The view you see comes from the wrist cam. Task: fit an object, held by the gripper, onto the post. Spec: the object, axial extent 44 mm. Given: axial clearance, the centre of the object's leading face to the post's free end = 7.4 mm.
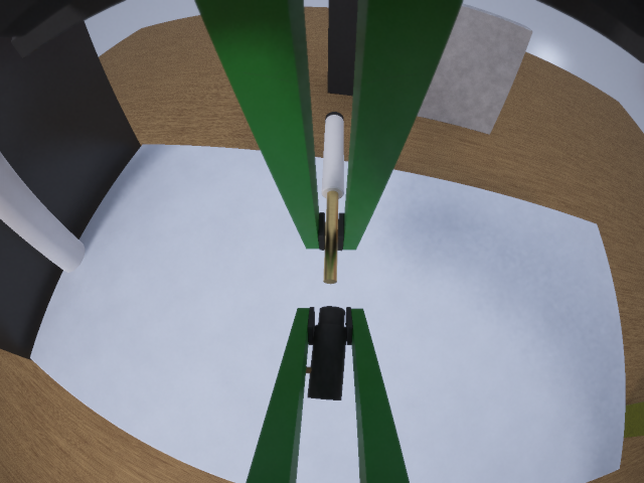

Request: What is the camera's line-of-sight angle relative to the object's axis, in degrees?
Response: 73 degrees
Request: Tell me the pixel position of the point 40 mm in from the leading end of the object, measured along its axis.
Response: (325, 391)
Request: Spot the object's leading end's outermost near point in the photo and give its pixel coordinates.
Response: (332, 305)
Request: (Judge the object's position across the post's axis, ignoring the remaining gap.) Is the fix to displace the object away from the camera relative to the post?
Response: No
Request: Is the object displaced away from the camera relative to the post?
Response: Yes
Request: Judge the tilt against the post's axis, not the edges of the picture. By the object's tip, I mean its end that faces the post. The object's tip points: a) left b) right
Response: b
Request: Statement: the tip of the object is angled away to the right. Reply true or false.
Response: true
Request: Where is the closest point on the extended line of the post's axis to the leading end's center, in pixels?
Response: (329, 297)
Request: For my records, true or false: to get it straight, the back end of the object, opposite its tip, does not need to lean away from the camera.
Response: False
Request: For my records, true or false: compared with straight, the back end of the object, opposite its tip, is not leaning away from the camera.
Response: True
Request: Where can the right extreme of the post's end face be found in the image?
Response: (336, 281)
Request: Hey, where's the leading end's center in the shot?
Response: (332, 309)
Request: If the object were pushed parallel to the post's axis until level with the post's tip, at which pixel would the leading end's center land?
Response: (332, 295)
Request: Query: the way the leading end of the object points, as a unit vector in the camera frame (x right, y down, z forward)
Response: [0.09, -0.86, 0.50]
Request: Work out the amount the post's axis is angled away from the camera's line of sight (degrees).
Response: 70 degrees
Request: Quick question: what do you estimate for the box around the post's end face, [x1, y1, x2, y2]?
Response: [323, 279, 336, 284]
